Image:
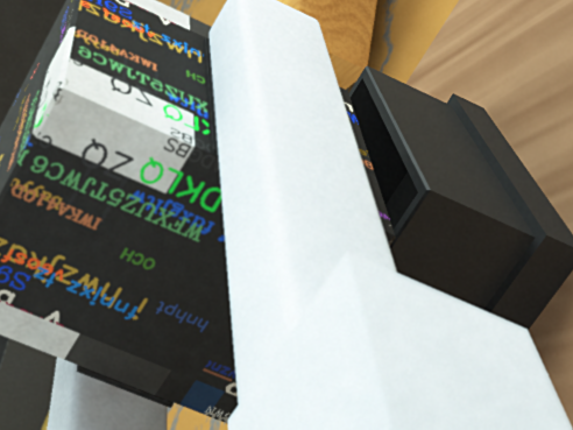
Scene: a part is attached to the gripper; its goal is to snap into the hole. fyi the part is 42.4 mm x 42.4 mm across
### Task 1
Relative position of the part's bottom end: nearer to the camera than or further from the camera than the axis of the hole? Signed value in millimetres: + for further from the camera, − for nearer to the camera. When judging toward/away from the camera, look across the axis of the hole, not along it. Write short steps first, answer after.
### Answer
Leading end at (305, 251), hole at (327, 222)
Gap along the axis ≈ 10.7 mm
Pushed straight in, it lands at (360, 274)
Its miss has a component of 49.2 px nearer to the camera
Scale that way ≈ 2.37 px/mm
Offset = 49.2 / 2.37 = 20.8 mm
=> -20.8
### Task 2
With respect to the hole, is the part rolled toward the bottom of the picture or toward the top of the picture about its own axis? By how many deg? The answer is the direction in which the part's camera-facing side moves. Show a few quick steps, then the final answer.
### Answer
Across its leading end, its midline runs from (247, 336) to (369, 159)
Matched to the hole, that would run from (247, 341) to (368, 154)
So it's rolled about 4° toward the bottom of the picture
=> Down, 4°
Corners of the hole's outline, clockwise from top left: (362, 77), (418, 192), (286, 389), (258, 244)
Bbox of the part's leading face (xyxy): [239, 96, 395, 428]
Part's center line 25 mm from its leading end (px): (174, 194)
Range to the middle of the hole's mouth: 20.4 cm
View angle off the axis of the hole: 67°
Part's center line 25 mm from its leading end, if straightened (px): (174, 194)
